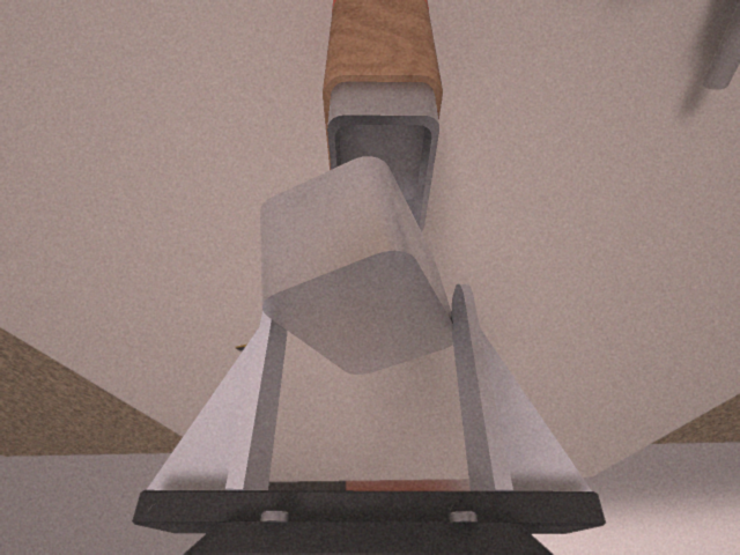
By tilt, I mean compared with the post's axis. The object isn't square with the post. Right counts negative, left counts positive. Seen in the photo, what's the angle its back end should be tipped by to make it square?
10°

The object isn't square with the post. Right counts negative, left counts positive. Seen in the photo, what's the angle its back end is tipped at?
-10°

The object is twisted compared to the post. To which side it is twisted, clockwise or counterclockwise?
Counterclockwise

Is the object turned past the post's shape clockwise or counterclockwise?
counterclockwise

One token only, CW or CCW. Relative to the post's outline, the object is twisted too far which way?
CCW

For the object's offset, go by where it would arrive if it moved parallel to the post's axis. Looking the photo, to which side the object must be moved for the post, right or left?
Right

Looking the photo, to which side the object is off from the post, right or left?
Left

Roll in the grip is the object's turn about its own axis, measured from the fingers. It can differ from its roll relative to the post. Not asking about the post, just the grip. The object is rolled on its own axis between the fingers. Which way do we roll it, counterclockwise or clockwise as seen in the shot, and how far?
Clockwise, 23°
